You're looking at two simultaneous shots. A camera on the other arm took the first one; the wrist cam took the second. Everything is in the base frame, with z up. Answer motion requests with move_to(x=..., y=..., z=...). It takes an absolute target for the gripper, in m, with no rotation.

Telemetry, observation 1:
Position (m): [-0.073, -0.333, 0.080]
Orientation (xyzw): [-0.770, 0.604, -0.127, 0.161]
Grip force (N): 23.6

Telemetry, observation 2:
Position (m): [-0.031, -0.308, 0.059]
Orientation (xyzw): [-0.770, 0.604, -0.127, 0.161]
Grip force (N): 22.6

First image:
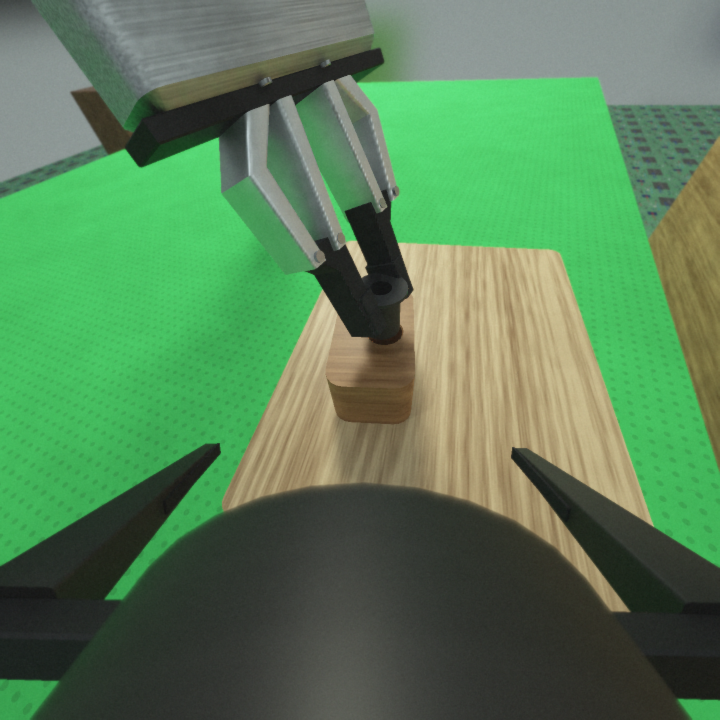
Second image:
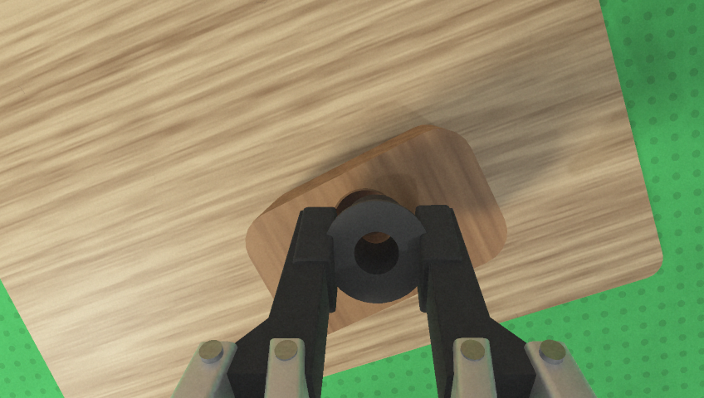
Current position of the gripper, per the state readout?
[-0.031, -0.308, 0.059]
